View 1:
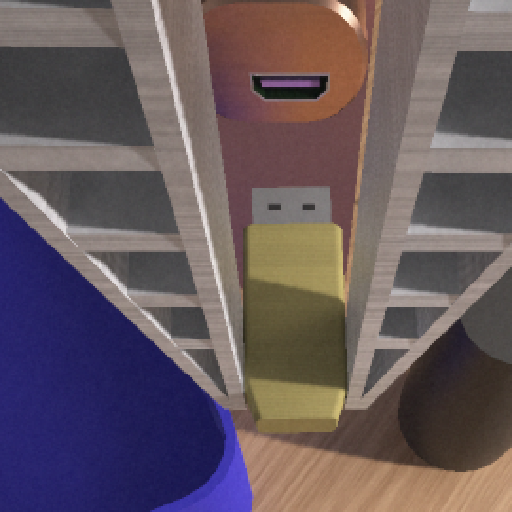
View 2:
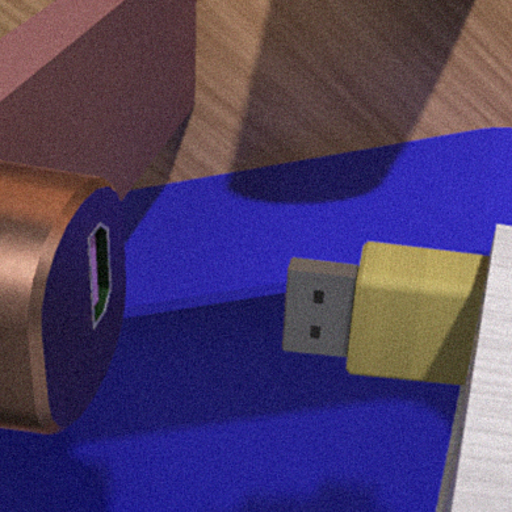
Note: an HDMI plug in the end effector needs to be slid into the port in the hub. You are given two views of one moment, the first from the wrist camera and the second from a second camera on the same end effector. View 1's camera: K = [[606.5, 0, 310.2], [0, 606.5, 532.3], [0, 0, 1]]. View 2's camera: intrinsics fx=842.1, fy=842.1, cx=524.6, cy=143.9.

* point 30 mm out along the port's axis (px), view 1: [291, 219]
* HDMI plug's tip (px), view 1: [291, 195]
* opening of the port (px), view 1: [290, 87]
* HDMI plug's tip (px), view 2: [287, 300]
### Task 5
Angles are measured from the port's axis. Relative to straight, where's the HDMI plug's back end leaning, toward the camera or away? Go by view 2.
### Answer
It's leaning away from the camera.
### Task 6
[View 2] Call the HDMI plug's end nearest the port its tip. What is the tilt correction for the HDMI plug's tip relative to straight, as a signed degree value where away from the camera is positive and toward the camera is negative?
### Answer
+2°
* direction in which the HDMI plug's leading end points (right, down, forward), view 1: [-0.03, -0.98, 0.17]
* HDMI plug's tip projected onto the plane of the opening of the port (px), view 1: [290, 87]
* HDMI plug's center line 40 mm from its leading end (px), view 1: [296, 400]
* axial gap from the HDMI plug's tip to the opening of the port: 25 mm
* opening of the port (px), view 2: [100, 271]
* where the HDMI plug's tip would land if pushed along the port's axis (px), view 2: [100, 270]
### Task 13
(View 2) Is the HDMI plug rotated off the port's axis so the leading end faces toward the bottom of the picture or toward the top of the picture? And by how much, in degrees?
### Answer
down, 3°
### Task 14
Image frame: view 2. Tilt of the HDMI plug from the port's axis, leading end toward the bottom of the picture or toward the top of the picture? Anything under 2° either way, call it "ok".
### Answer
down
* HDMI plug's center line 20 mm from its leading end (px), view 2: [434, 316]
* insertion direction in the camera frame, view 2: [-0.98, -0.18, -0.10]
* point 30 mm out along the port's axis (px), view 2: [327, 307]
